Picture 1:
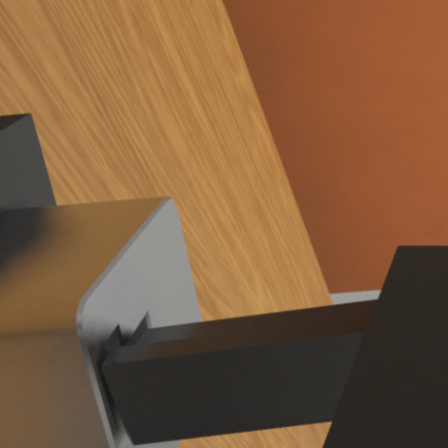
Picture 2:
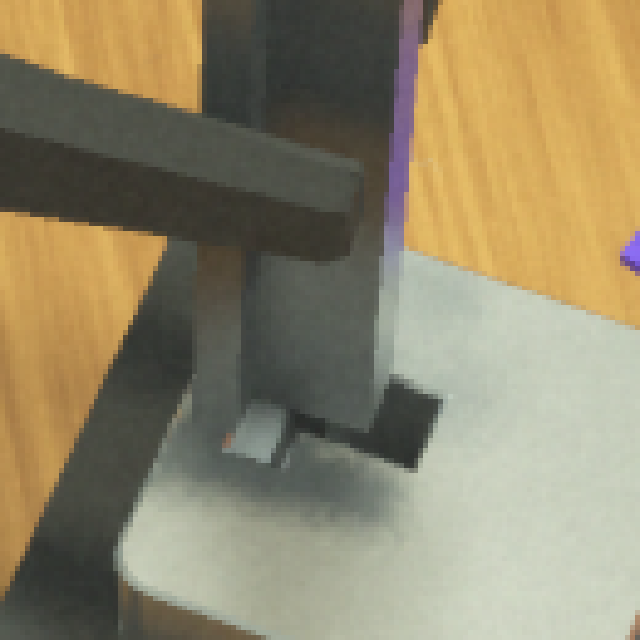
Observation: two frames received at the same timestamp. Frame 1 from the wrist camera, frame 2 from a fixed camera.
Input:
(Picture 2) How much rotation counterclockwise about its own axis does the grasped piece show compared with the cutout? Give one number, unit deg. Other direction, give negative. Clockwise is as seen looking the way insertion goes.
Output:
3

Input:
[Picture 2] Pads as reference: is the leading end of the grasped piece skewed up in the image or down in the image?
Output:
down

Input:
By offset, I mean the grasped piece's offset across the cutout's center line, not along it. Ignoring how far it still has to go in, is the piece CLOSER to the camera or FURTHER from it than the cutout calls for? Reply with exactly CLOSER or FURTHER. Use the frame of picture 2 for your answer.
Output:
FURTHER

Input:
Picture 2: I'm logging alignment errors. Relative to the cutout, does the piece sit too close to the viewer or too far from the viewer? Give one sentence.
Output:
It sits too far from the viewer.

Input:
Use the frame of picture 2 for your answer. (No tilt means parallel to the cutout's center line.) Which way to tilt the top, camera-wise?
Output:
Toward the camera.

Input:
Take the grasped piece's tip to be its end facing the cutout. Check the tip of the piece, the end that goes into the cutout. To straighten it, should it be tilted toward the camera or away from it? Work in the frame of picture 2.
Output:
Away from it

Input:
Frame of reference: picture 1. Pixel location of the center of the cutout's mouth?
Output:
(136, 359)

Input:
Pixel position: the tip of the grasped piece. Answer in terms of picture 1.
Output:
(130, 375)

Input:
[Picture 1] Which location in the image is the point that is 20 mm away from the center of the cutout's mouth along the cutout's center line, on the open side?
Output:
(262, 350)

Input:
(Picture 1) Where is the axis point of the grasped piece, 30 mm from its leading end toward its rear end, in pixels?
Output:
(324, 350)

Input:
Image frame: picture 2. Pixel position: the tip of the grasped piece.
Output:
(299, 383)

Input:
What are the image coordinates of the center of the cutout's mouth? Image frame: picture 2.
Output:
(344, 402)

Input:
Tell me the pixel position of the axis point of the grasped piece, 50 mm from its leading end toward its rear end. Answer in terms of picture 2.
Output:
(318, 51)

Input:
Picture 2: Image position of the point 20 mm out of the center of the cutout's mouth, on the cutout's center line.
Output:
(349, 289)

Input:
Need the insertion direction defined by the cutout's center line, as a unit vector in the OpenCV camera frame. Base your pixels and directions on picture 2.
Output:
[0.00, 0.44, 0.90]

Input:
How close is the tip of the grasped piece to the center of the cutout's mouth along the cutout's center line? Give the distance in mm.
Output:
1 mm

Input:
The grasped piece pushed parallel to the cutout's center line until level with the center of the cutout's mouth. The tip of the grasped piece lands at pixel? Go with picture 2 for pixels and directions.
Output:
(299, 386)

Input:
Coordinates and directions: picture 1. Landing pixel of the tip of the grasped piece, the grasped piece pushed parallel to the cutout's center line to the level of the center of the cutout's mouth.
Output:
(126, 375)

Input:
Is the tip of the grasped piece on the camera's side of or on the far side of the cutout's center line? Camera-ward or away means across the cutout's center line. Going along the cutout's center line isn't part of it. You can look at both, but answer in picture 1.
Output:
camera's side
